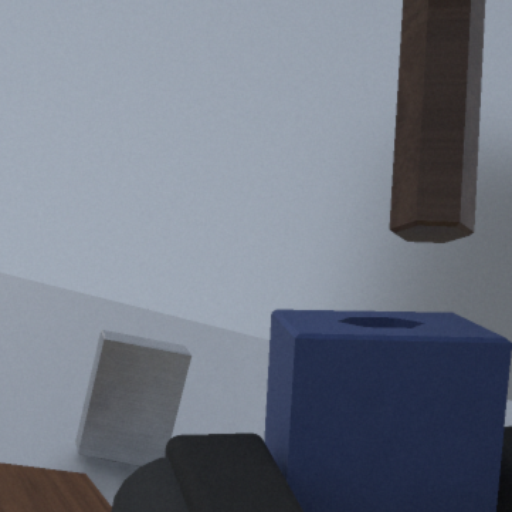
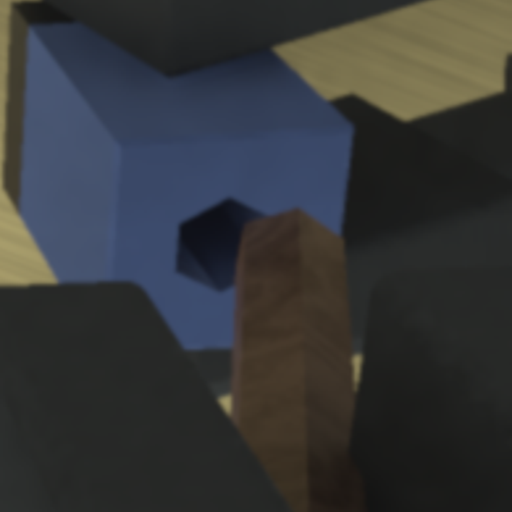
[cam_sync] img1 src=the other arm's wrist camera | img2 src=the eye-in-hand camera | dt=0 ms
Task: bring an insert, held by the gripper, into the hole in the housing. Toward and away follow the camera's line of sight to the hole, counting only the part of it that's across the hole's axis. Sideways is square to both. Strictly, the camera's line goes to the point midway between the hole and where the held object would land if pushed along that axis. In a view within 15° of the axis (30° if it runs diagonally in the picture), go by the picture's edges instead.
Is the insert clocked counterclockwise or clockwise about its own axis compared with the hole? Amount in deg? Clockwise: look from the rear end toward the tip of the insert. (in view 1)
5° clockwise
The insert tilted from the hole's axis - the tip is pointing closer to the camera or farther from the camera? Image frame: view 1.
Closer
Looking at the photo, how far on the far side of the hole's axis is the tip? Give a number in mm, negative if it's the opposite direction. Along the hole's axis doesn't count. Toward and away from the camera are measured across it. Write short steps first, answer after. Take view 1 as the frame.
View 1: tip at [431, 234], hole at [380, 322]
View 2: tip at [288, 252], hole at [224, 245]
Let g be the gap along the axis, d the offset away from view 1's camera, and s the offset to the right in view 1
s ≈ 3.7 mm
In view 1 it looks 8.2 mm out along the axis: 0.99 g + 0.14 d = 8.2
In view 2 it looks 2.7 mm out along the axis: 0.54 g - 0.64 d - 0.55 s = 2.7
Solving: g = 8.3 mm, d = -0.4 mm
So: -0.4
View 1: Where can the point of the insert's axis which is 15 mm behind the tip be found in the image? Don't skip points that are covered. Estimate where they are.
[439, 79]
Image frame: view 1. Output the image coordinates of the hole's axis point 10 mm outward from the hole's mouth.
[388, 216]
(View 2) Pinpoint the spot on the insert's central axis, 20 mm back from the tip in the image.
[291, 379]
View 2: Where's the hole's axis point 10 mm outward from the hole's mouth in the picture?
[275, 309]
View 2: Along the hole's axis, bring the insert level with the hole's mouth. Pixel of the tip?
[245, 201]
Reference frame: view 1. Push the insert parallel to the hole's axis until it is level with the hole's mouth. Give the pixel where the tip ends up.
[423, 324]
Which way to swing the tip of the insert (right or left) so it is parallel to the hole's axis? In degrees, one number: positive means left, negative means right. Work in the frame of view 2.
13
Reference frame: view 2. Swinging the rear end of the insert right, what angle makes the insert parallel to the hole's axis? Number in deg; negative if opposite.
13
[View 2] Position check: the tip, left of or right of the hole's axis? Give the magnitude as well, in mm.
3.0 mm right
